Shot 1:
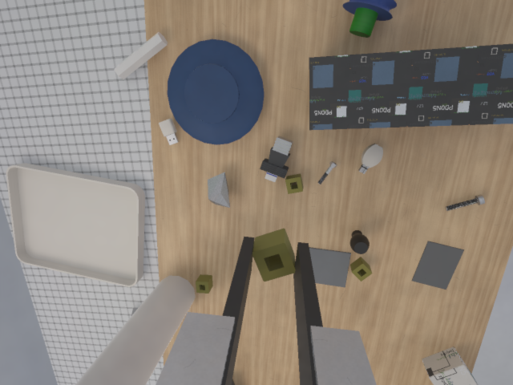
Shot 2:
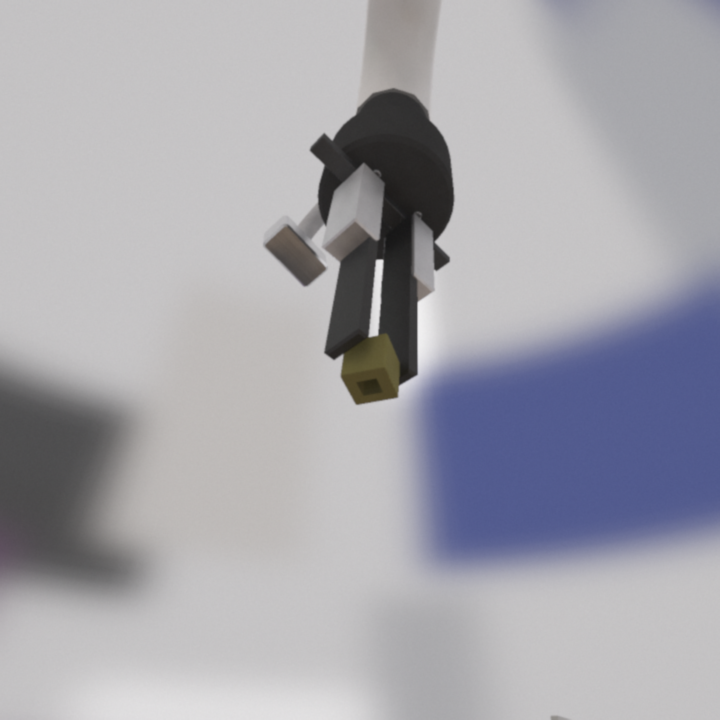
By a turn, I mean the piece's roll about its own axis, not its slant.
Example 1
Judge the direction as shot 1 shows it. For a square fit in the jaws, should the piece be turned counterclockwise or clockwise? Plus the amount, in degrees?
25 deg clockwise
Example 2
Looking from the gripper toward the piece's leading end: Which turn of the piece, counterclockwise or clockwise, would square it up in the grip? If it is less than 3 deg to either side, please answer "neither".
clockwise
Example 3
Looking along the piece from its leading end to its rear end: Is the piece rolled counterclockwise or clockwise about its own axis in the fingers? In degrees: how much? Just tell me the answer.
25 deg clockwise
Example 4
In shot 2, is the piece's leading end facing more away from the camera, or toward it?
toward
